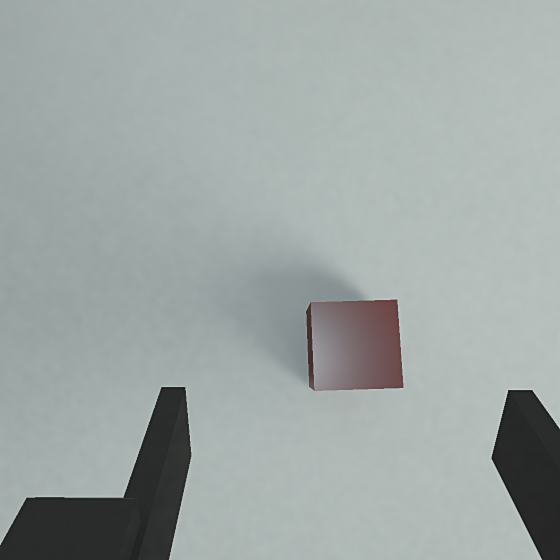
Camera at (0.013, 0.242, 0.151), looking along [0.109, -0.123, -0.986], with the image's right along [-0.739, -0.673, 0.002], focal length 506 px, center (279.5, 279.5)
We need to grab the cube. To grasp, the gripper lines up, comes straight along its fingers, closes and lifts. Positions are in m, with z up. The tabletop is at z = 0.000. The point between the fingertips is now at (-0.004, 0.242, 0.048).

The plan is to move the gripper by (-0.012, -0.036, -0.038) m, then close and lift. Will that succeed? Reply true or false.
false

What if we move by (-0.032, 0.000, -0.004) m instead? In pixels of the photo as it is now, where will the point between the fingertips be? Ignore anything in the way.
(464, 533)

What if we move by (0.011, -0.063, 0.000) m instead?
(496, 162)

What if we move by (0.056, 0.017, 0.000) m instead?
(85, 295)
